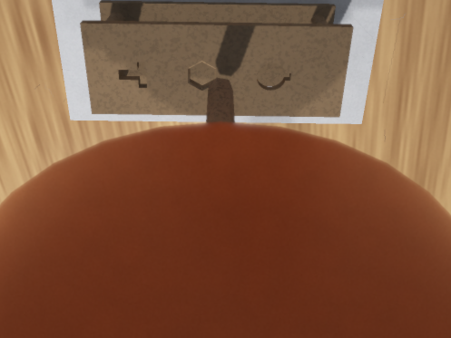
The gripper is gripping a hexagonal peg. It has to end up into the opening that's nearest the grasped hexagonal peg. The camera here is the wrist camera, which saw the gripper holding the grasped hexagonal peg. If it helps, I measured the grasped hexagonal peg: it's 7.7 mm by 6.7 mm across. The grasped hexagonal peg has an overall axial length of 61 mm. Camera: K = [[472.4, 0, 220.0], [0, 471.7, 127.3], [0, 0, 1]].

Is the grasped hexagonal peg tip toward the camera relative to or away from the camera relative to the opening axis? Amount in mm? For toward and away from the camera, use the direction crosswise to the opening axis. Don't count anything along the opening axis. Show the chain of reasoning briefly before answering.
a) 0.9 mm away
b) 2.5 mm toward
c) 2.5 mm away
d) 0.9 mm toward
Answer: Tip at (220, 88), opening at (201, 75)
Gap along the axis ≈ 3.0 mm
Pushed straight in, it lands at (220, 84)
Its miss has a component of 7.6 px away from the camera
Scale that way ≈ 2.99 px/mm
Offset = 7.6 / 2.99 = 2.5 mm
Answer: c

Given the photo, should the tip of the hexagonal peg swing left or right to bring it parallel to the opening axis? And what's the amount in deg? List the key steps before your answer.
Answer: Tip at (220, 88)
20 mm back along its center line: (220, 118)
If it were straight, that would be at (220, 118)
The difference has a component of 0.0 px right
At about 3.72 px/mm, that's 0.0 / 3.72 = 0.0 mm
Its back end leans asin(0.0 / 20) = 0° that way
Answer: 0°

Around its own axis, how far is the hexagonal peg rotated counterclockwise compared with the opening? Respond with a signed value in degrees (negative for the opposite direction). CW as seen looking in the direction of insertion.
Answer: 20
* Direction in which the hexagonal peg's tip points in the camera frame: [0.00, -0.48, 0.88]
